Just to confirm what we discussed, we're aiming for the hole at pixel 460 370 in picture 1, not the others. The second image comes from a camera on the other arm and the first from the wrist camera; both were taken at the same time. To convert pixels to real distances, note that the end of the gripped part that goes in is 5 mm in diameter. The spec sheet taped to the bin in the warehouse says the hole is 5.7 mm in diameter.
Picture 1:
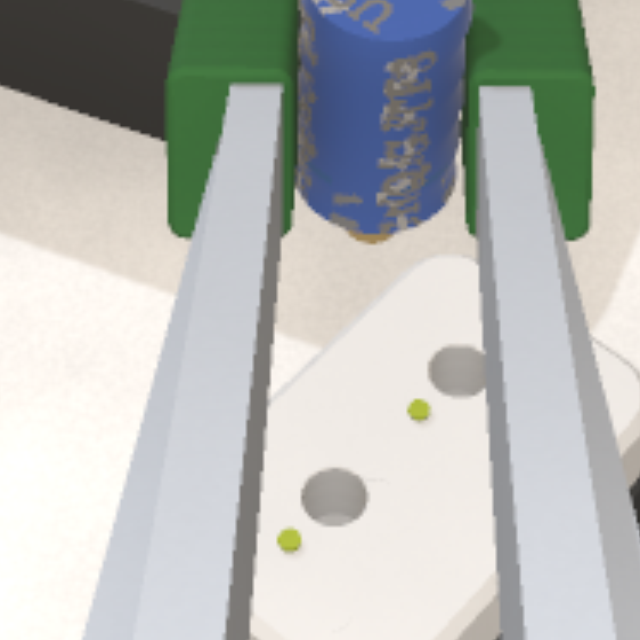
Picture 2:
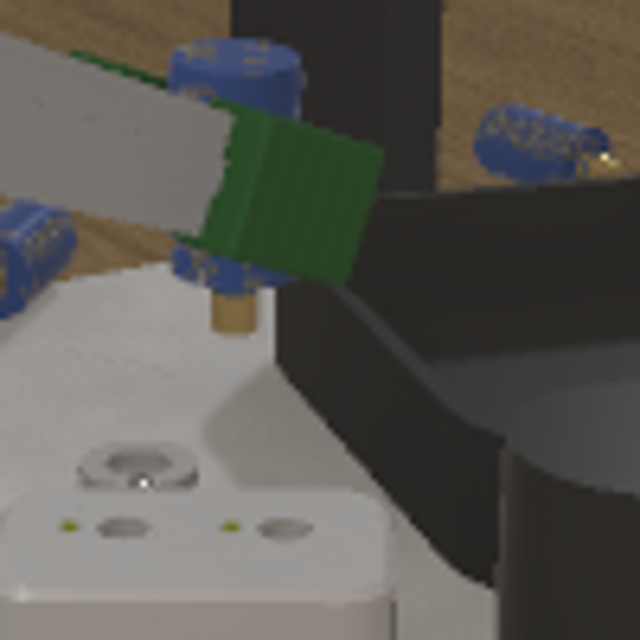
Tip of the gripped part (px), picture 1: (371, 221)
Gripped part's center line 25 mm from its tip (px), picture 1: (385, 16)
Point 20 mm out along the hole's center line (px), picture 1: (468, 224)
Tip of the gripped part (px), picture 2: (234, 328)
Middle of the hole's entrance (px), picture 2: (285, 528)
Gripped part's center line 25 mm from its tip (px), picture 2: (235, 95)
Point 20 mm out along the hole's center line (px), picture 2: (284, 352)
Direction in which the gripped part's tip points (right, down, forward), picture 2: [-0.05, 0.87, 0.49]
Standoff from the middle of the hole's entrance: 2.0 cm
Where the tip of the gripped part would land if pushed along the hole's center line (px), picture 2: (236, 504)
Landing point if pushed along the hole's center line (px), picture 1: (368, 369)

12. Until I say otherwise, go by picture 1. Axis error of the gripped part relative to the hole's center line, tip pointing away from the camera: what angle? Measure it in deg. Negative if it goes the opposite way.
0

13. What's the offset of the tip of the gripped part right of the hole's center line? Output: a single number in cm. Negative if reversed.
-0.8

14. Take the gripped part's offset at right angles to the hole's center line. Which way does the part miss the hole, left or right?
left

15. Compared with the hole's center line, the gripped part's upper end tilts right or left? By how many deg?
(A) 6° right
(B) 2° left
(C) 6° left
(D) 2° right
D

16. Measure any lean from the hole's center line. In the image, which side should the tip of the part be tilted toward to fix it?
Right
